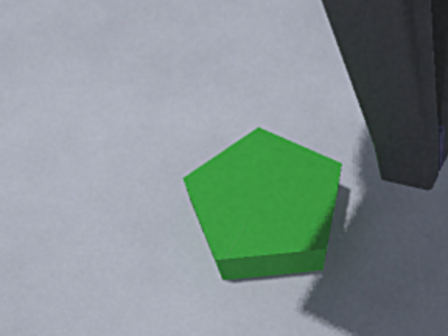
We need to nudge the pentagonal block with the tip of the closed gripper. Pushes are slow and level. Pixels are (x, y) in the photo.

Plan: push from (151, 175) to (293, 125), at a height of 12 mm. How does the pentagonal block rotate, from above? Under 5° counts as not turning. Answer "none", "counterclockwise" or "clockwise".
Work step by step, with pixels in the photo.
In the photo, it goes mostly right.
The center of mass is at (266, 204). Projected to the push's height, it's at (265, 199).
The push's line passes above the center of mass.
Pushing right, above the center of mass, turns it clockwise.
Answer: clockwise
